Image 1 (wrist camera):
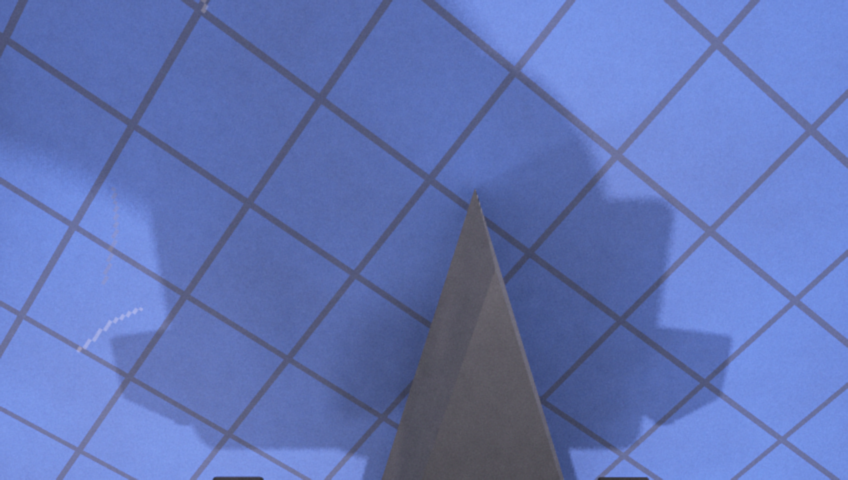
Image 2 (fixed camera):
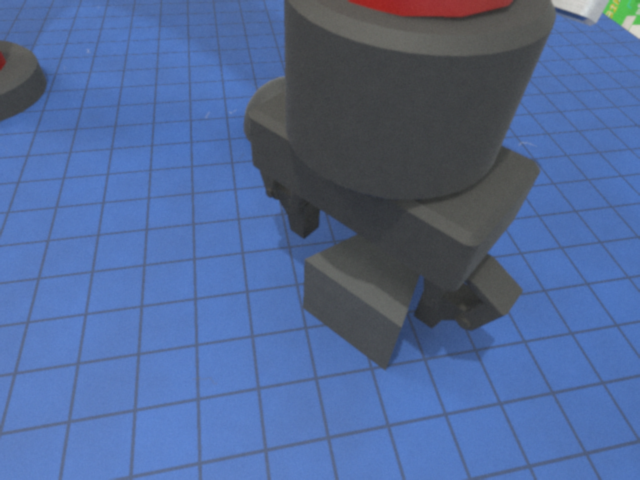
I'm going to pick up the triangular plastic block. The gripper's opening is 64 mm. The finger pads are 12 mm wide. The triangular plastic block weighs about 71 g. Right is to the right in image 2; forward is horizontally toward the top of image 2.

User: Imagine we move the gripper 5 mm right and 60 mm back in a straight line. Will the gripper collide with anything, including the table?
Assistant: Yes.
